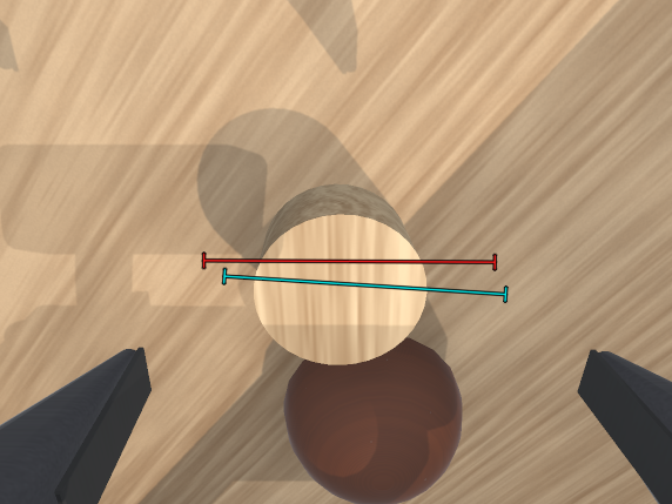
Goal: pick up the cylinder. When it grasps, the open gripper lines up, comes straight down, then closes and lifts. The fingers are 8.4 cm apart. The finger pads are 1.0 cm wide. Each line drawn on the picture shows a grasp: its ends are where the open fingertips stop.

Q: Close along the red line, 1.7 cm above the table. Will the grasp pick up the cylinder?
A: Yes
